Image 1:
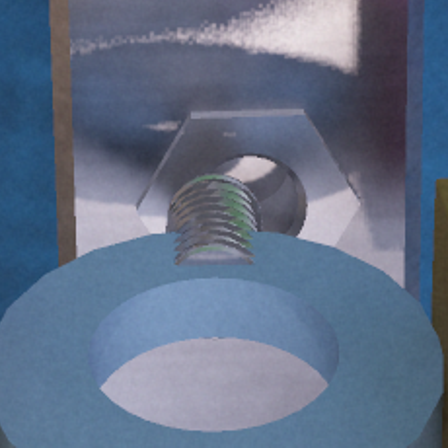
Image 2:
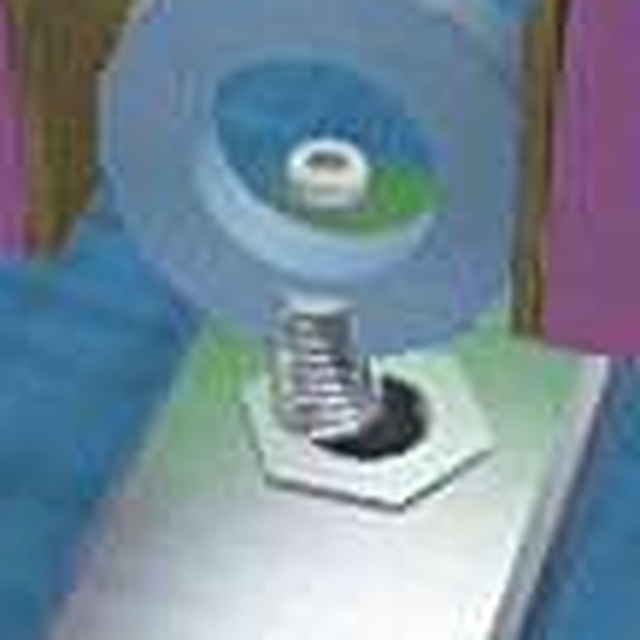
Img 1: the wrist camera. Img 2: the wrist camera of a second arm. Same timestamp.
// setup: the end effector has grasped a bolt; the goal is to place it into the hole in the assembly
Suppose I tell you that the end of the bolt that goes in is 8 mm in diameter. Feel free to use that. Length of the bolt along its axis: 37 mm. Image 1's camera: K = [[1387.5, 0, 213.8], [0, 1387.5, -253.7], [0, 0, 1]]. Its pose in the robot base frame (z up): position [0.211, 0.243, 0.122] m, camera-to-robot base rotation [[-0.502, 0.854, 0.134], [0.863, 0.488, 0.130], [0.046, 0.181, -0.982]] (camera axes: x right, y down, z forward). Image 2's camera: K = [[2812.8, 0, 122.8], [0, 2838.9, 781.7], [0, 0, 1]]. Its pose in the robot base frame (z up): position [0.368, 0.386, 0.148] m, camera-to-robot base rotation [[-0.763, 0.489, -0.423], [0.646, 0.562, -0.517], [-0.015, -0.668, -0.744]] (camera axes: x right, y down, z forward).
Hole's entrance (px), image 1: [248, 207]
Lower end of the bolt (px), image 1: [214, 215]
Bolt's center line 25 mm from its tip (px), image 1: [214, 412]
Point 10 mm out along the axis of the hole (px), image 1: [257, 274]
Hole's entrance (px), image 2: [365, 415]
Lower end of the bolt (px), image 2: [324, 407]
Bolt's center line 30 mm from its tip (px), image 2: [322, 38]
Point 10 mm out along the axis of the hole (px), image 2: [372, 303]
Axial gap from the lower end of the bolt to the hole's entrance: 0.3 mm
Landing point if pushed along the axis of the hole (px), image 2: [324, 410]
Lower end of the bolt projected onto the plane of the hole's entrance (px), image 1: [214, 213]

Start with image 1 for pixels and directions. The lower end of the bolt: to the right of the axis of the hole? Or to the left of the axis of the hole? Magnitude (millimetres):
Left, 2.9 mm

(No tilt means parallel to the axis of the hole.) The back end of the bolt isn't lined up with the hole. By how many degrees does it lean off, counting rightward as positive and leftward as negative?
-3°

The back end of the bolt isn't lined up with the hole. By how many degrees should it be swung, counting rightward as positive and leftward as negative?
+3°

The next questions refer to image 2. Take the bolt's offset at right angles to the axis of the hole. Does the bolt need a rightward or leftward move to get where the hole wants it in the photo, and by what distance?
Rightward, 2.9 mm
